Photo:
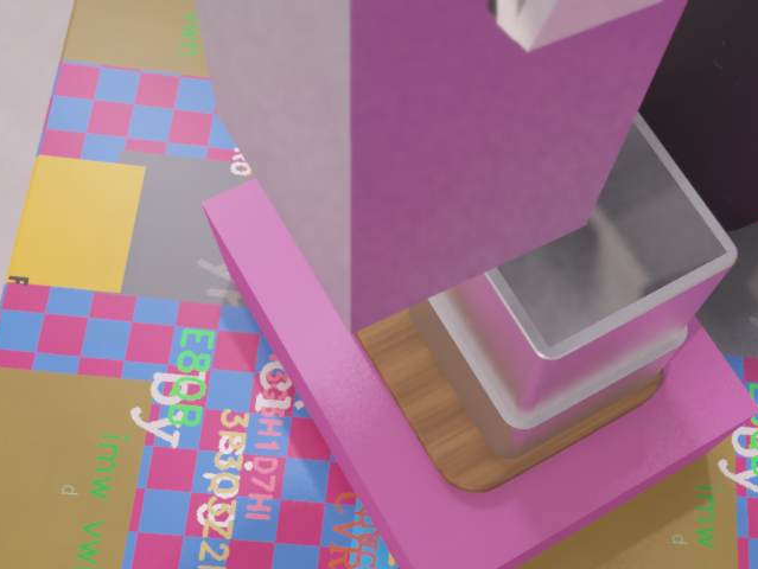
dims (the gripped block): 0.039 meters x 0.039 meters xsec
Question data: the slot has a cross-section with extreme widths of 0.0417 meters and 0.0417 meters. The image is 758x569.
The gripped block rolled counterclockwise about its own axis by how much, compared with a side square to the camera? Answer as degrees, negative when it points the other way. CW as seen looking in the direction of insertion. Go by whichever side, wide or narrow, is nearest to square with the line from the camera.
34
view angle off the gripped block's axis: 37 deg
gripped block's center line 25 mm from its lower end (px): (416, 42)
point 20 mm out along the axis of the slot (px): (606, 148)
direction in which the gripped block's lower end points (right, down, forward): [-0.15, 0.32, 0.94]
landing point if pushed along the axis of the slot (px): (402, 282)
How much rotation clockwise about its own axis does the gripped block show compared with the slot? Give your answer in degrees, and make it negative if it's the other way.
0
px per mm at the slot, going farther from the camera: 4.5
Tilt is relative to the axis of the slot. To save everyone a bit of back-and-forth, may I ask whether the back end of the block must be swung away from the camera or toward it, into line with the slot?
Toward
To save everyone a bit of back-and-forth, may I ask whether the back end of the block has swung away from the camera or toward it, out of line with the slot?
Away
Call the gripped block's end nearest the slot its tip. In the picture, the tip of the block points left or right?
left
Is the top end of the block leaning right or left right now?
Right
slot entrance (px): (581, 212)
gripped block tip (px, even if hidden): (404, 176)
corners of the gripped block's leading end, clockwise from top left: (229, 124), (448, 44), (575, 226), (353, 329)
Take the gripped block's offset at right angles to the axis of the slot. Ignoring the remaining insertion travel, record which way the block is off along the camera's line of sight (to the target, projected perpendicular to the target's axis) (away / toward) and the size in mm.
Toward, 23.1 mm
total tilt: 4 deg
